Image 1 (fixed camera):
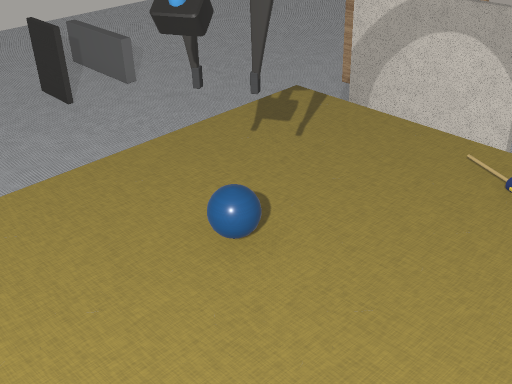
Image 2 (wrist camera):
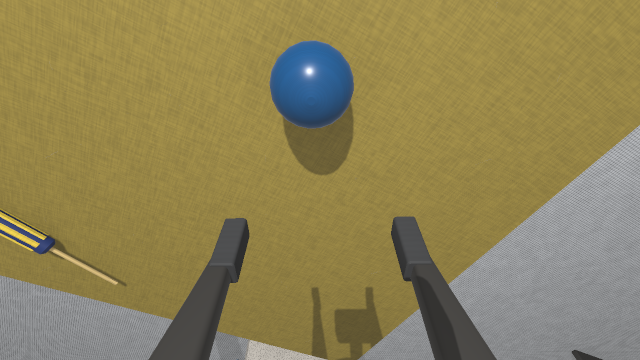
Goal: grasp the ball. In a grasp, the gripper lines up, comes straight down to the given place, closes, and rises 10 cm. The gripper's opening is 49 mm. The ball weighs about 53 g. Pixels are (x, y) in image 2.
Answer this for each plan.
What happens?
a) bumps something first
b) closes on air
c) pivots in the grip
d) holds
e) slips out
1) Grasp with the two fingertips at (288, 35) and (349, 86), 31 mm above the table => a
